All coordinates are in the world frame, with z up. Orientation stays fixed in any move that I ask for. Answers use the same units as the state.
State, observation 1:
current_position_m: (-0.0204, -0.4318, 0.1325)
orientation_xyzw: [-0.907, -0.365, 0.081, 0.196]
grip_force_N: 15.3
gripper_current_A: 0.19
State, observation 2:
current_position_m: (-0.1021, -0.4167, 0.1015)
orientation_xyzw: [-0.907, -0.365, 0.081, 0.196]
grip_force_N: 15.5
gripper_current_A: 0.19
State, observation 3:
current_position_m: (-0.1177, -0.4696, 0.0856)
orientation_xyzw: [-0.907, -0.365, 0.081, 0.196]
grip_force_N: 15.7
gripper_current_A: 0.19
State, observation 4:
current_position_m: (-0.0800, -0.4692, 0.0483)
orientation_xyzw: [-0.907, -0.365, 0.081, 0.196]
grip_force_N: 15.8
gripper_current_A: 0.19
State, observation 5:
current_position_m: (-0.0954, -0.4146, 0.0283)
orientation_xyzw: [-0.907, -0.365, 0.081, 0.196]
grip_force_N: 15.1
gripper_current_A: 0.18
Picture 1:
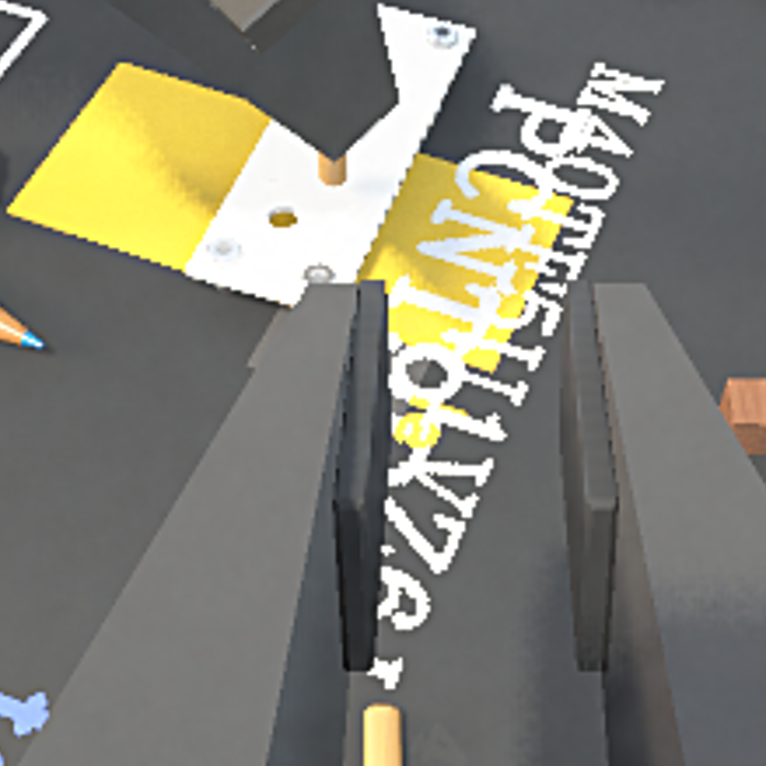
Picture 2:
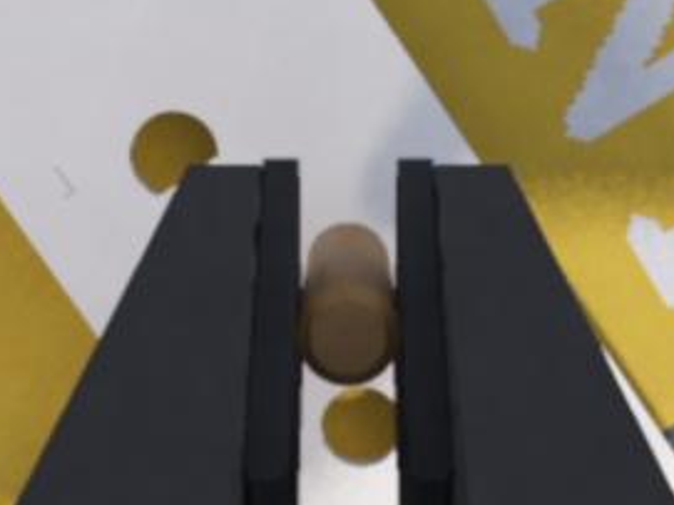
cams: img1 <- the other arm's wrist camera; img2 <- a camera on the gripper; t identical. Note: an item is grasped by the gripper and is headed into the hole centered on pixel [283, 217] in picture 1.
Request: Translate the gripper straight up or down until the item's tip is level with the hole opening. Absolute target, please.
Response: (-0.0954, -0.4146, 0.0260)
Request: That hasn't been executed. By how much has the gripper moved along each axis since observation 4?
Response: (-0.0154, 0.0546, -0.0200)
